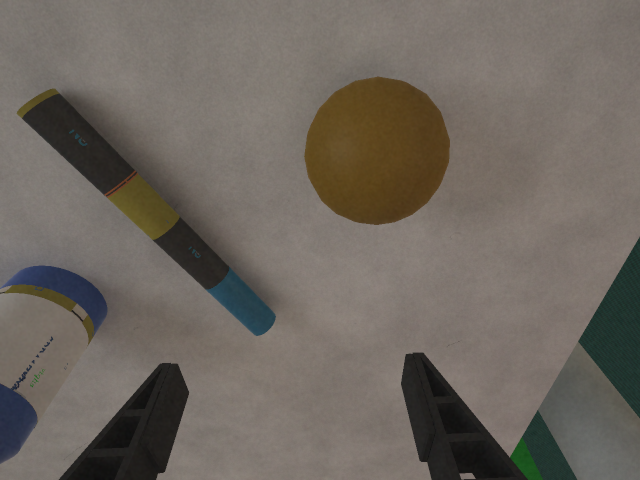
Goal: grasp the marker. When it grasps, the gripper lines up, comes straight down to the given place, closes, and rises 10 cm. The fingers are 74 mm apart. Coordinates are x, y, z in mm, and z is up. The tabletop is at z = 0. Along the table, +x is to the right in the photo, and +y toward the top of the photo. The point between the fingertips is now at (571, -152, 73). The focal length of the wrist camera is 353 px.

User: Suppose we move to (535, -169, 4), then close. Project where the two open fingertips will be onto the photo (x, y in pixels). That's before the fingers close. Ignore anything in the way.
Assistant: (160, 282) and (300, 277)

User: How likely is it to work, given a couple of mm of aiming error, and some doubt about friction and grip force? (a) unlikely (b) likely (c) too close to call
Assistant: b

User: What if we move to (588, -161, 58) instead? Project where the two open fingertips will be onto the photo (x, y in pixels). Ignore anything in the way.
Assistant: (244, 356) and (433, 348)

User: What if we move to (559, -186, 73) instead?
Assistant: (170, 432) and (360, 424)

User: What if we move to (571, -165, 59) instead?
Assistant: (201, 366) and (390, 358)
